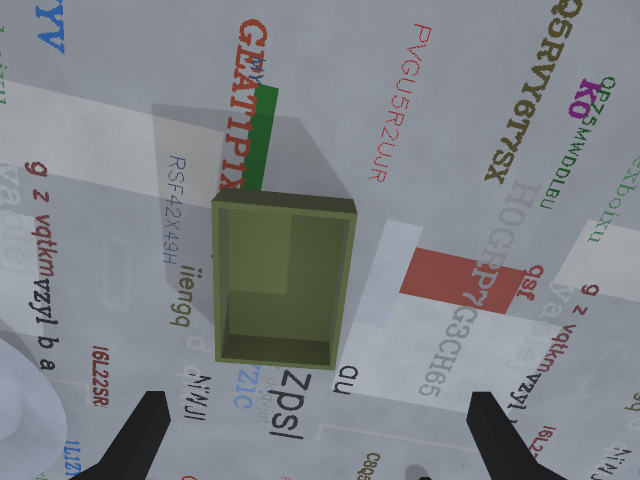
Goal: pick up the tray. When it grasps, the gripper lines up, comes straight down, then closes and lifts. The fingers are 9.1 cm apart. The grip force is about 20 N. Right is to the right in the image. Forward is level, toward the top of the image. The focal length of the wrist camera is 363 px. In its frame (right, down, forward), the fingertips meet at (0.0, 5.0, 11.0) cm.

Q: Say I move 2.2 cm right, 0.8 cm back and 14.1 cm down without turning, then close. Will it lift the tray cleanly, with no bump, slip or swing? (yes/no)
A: yes
